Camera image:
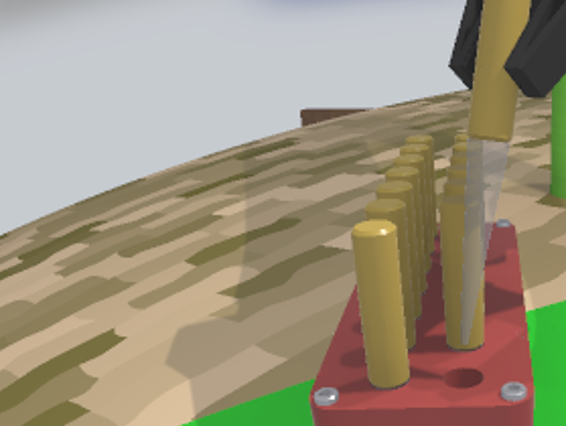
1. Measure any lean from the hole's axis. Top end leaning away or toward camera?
away
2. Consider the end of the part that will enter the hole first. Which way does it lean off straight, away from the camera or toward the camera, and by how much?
Toward the camera, 10°
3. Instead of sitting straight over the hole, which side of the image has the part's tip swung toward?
Left
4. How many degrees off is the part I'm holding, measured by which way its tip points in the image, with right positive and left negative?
-9°
